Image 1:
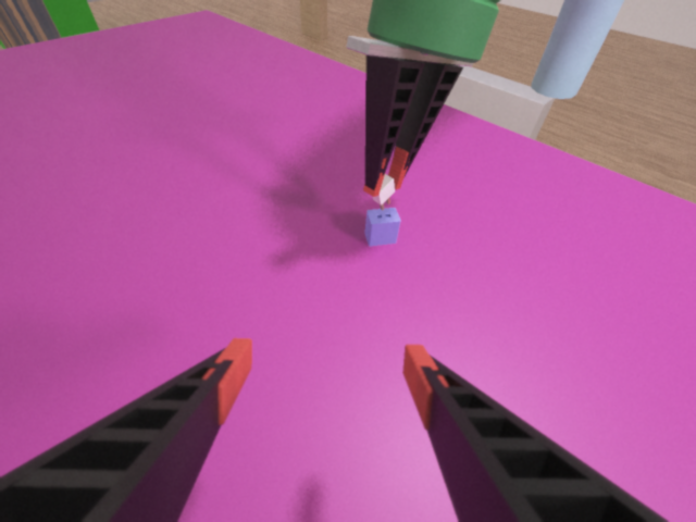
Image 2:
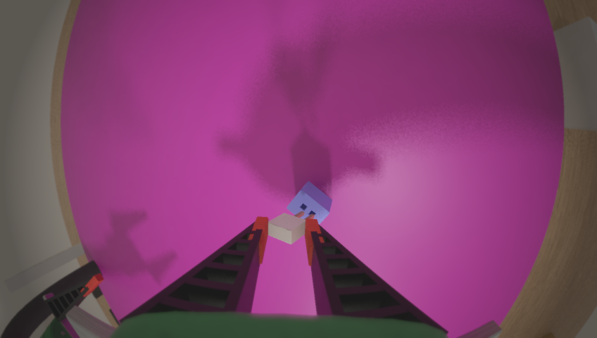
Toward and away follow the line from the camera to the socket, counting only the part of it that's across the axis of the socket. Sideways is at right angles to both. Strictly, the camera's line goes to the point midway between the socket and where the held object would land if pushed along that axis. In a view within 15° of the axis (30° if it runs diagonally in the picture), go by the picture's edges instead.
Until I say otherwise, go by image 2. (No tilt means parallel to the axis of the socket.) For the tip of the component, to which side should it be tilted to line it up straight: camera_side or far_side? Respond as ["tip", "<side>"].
["tip", "far_side"]
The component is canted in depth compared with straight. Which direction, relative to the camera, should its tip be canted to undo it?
Away from the camera
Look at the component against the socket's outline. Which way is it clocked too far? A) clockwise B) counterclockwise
B
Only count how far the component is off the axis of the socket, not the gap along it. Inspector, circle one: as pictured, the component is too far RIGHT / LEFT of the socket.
Right
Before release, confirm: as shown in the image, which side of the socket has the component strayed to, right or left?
Right
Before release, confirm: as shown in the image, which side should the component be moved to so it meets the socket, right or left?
Left
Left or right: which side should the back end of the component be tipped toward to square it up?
Right
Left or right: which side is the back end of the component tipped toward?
Left
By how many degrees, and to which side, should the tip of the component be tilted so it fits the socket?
18° to the left
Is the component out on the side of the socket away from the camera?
No
